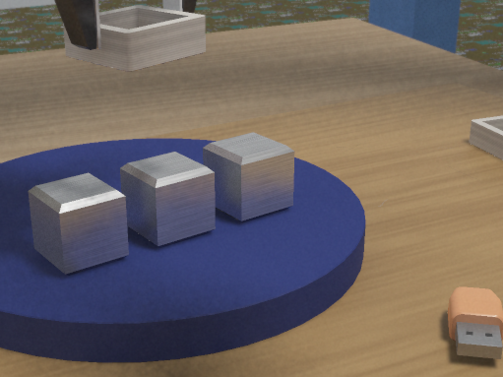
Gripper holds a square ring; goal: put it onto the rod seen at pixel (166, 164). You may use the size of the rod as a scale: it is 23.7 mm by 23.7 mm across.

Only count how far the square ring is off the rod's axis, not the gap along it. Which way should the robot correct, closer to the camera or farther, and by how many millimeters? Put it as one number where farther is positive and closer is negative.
+11 mm
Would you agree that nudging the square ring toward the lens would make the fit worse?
Yes
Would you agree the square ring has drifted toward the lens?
Yes
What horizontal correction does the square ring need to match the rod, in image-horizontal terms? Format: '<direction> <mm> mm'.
right 9 mm
